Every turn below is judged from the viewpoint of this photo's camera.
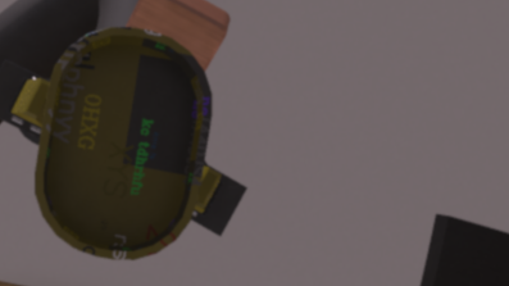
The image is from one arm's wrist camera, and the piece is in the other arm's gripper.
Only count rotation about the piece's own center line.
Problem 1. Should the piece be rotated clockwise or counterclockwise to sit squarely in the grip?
clockwise
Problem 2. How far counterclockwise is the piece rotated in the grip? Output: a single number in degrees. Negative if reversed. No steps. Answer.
18
